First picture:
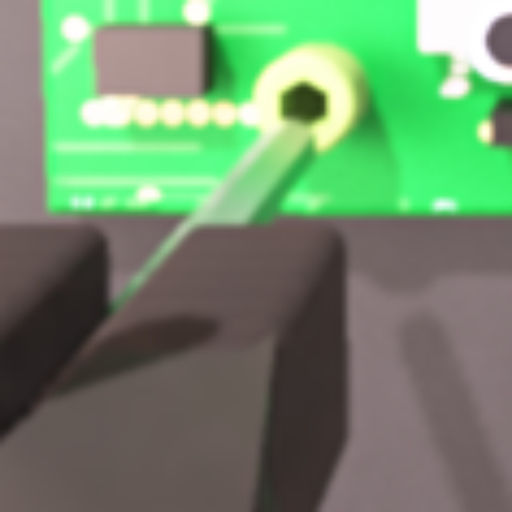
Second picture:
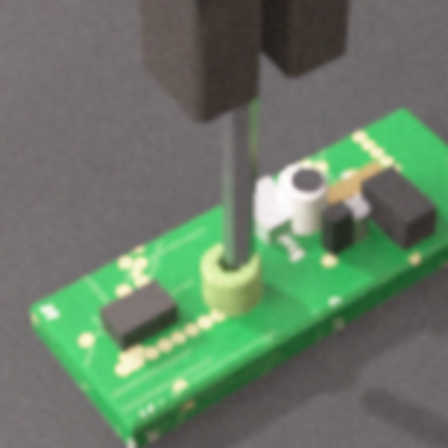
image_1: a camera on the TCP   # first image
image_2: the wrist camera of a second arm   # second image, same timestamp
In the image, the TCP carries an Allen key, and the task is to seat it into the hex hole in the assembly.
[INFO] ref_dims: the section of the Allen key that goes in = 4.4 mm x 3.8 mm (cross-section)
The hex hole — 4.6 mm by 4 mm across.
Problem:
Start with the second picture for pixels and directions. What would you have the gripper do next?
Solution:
Tilt the Allen key's tail end 2° left and 2° away from the camera, pivoting on its leading end. Move the Allen key 1 mm left and 2 mm away from the camera. Then push it straight in.
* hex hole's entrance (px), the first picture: (303, 106)
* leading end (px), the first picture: (291, 144)
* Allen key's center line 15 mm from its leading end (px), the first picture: (244, 203)
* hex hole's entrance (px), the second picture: (231, 262)
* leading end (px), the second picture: (239, 256)
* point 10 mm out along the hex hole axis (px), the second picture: (229, 210)
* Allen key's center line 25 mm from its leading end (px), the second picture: (240, 123)
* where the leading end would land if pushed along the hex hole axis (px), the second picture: (240, 273)
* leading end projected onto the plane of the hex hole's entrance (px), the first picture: (301, 135)
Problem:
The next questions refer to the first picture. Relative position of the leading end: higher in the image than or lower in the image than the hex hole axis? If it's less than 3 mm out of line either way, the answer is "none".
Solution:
none
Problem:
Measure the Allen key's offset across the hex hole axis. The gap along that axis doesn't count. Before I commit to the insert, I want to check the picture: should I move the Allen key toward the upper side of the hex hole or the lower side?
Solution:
Move it toward the upper side in the picture.
